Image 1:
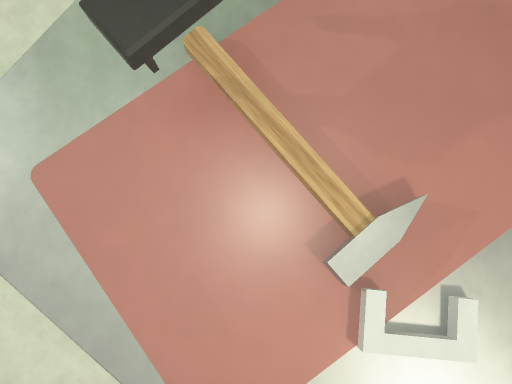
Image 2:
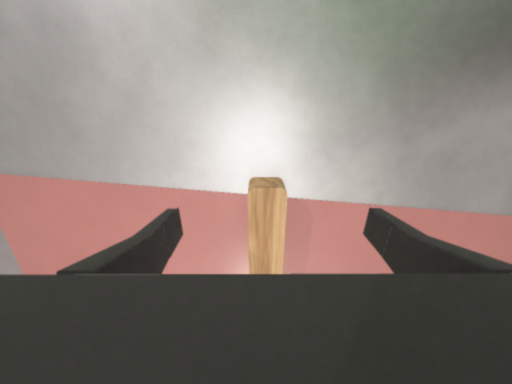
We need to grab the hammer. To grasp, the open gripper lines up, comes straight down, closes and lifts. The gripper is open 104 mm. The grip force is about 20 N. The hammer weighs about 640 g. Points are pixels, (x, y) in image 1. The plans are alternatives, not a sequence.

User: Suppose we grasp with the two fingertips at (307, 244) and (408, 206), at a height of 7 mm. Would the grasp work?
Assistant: No

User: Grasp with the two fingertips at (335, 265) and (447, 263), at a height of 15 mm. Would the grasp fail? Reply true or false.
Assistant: true
